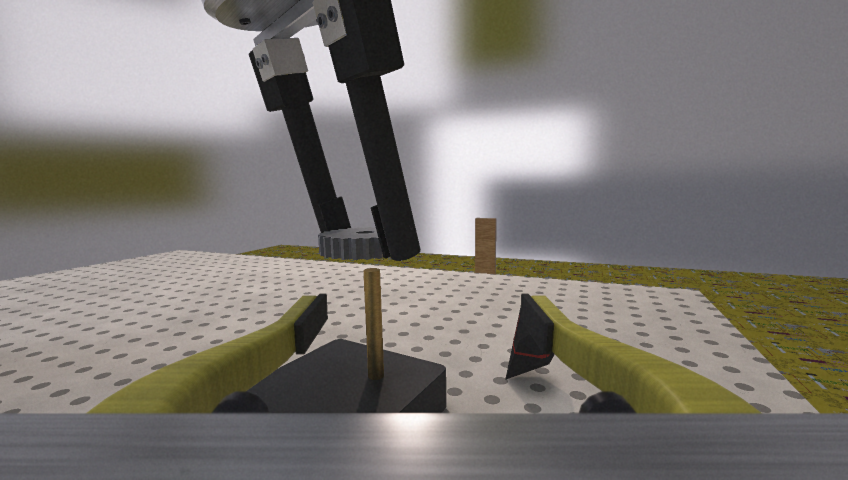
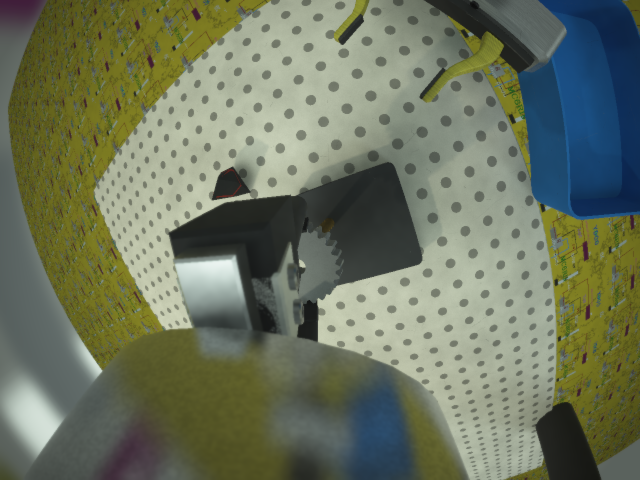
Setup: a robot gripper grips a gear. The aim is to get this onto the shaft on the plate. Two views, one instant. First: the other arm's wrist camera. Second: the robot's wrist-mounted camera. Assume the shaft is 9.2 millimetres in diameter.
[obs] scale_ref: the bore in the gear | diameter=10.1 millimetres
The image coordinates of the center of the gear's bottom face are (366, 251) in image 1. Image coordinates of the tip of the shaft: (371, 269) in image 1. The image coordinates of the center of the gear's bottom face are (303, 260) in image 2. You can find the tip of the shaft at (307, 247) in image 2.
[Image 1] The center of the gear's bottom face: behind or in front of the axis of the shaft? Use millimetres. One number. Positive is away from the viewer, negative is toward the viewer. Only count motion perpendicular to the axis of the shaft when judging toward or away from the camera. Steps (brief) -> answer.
Image 1: leading end at (366, 251), shaft at (371, 269)
Image 2: leading end at (303, 260), shaft at (307, 247)
Let g be the gap along the axis, d the offset away from image 1's camera, and s the offset to the right in image 1
s ≈ -2.6 mm
In image 1 it looks 10.7 mm out along the axis: 0.98 g + 0.22 d = 10.7
In image 2 it looks 7.4 mm out along the axis: 0.45 g + 0.88 d + 0.17 s = 7.4
Solving: g = 10.1 mm, d = 3.8 mm
Answer: 3.8

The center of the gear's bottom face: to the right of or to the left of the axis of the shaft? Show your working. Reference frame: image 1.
Leading end at (366, 251), shaft at (371, 269)
Gap along the axis ≈ 10.1 mm
Pushed straight on, it lands at (366, 268)
Its miss has a component of 4.8 px to the left
Scale that way ≈ 1.81 px/mm
Offset = 4.8 / 1.81 = 2.7 mm
Answer: Left
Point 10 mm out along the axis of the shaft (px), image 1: (370, 252)
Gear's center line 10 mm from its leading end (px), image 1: (365, 233)
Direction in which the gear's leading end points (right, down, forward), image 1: [0.02, 0.99, 0.15]
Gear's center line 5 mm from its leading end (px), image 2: (300, 263)
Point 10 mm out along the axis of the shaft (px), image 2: (302, 253)
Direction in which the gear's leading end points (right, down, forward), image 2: [0.26, -0.31, 0.92]
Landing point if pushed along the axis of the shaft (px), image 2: (307, 254)

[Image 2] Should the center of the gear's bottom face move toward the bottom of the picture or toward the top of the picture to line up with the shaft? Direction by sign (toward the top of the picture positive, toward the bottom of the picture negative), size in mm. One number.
4.6

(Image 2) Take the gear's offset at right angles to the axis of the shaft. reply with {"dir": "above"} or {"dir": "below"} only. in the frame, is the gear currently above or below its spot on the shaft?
{"dir": "below"}
